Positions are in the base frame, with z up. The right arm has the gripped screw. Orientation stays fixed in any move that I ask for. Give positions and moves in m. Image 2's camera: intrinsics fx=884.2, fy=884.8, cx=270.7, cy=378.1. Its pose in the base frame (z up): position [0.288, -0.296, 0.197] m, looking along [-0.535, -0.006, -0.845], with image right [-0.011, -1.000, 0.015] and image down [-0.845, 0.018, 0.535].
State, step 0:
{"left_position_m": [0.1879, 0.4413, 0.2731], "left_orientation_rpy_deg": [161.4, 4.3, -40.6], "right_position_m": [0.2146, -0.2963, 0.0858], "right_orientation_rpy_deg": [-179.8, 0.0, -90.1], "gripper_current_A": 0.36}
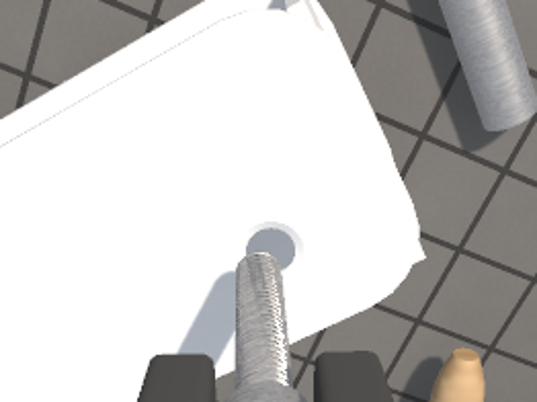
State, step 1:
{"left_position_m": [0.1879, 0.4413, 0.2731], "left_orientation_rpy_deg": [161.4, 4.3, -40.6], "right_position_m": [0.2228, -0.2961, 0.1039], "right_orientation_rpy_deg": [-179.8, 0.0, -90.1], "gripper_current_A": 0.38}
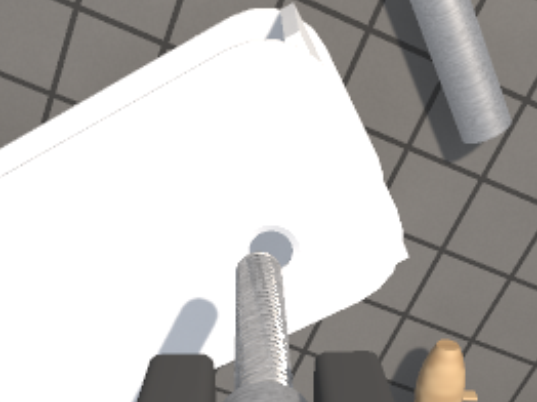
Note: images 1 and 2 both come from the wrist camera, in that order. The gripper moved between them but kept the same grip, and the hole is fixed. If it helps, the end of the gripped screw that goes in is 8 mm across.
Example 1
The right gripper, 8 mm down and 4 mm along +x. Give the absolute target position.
[0.2268, -0.2961, 0.0959]
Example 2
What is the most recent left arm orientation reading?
[161.4, 4.3, -40.6]
